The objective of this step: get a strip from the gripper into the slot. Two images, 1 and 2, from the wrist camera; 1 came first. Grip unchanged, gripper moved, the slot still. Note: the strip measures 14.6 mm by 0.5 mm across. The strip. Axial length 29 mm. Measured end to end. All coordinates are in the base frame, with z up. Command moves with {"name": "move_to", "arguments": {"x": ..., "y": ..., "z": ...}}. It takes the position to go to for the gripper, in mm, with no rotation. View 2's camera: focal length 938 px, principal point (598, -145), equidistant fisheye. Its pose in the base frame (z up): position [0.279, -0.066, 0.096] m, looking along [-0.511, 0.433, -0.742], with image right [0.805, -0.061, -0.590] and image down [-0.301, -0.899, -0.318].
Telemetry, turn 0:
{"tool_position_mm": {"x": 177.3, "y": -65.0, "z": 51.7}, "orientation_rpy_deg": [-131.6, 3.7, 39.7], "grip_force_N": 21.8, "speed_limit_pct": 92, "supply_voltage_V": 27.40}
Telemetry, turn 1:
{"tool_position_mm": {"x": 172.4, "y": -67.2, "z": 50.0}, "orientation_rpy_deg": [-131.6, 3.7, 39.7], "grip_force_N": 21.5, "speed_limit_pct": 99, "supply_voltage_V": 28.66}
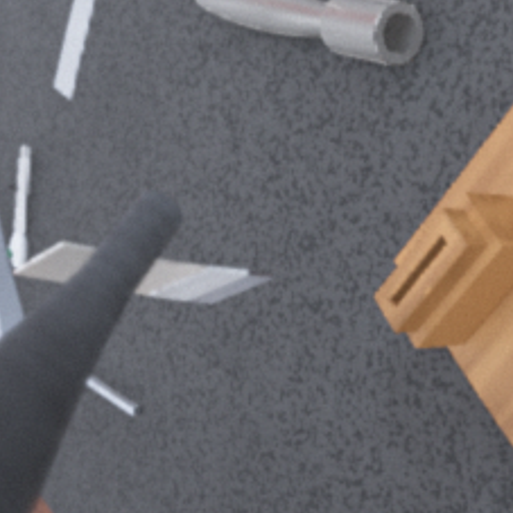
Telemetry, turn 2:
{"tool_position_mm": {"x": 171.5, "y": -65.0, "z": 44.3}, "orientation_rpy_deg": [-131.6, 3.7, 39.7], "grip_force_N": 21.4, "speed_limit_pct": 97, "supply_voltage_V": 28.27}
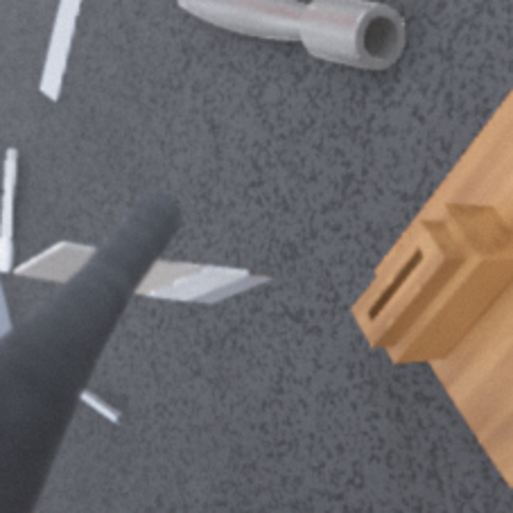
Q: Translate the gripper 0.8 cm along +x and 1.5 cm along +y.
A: {"name": "move_to", "arguments": {"x": 179.5, "y": -50.0, "z": 44.3}}

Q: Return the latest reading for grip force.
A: 21.4 N

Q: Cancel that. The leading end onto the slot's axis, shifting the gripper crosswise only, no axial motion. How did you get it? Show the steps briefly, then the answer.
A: Now at {"x": 171.5, "y": -65.0, "z": 44.3}
Move by {"x": -2.6, "y": 1.0, "z": 0.0}
x: 171.5 - 2.6 = 168.9
y: -65.0 + 1.0 = -64.0
z: 44.3 + 0.0 = 44.3
So: {"name": "move_to", "arguments": {"x": 168.9, "y": -64.0, "z": 44.3}}
